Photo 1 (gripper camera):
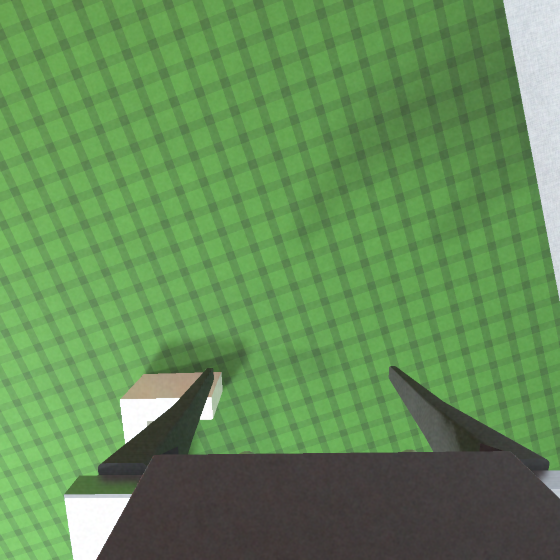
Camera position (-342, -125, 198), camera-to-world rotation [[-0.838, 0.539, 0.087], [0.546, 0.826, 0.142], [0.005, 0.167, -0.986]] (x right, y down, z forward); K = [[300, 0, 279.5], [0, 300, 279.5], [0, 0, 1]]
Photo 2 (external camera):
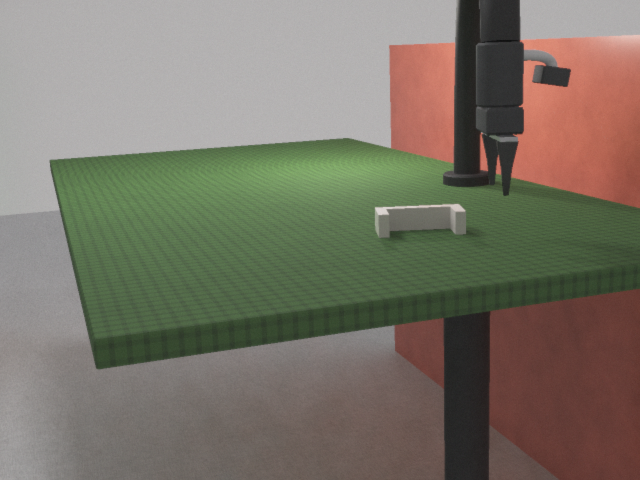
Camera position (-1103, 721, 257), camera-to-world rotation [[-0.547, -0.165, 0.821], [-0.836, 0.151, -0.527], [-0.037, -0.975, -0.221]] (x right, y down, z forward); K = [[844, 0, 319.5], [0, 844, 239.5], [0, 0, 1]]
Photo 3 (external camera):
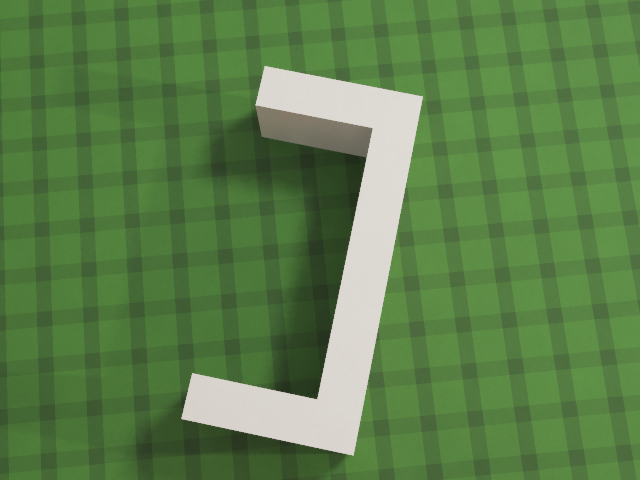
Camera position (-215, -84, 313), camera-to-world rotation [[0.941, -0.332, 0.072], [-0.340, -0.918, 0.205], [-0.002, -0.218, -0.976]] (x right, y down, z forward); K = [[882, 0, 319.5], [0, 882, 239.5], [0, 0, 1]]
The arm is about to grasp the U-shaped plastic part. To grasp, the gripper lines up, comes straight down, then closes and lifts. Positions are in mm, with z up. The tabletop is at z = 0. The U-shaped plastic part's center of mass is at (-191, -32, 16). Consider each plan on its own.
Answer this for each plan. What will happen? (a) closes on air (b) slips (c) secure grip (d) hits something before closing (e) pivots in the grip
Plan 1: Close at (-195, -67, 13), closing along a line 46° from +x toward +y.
b
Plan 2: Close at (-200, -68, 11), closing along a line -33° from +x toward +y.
c
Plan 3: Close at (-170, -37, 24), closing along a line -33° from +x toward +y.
c
